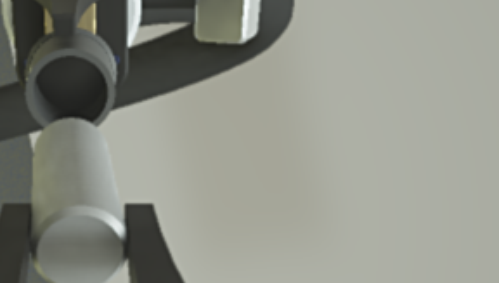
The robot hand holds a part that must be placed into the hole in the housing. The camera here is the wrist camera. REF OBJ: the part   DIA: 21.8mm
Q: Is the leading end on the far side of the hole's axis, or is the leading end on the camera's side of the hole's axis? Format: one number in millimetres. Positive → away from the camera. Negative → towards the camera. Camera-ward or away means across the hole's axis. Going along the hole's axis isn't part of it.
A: 9.3
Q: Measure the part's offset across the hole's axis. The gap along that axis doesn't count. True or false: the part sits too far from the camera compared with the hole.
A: True
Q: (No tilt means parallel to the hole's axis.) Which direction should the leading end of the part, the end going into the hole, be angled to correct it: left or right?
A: right
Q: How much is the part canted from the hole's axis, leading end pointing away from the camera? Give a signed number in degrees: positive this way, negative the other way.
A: 0.2
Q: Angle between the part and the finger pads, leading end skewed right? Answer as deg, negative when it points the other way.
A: -2.7
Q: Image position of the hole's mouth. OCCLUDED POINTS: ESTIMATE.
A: (70, 93)
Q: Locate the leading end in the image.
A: (70, 151)
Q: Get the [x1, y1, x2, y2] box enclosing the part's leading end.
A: [38, 121, 102, 180]
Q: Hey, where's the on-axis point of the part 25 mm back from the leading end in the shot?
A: (74, 188)
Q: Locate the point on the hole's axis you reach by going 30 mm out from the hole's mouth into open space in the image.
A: (69, 127)
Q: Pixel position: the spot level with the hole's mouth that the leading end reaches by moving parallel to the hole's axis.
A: (71, 121)
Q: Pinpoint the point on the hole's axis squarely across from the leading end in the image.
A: (69, 121)
